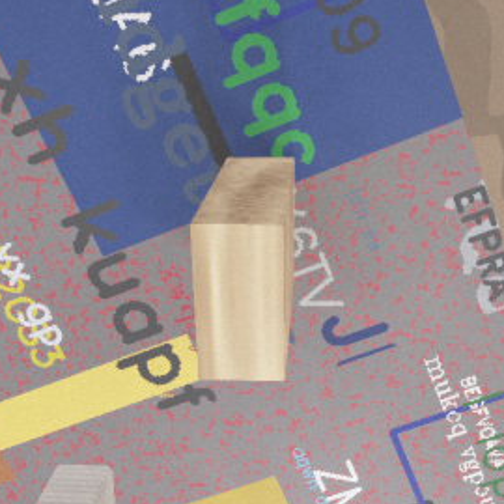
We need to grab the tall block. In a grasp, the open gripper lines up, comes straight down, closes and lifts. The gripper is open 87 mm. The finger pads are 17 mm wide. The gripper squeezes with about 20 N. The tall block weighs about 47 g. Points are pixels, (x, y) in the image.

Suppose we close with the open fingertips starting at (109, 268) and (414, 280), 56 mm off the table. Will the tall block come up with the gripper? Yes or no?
Yes
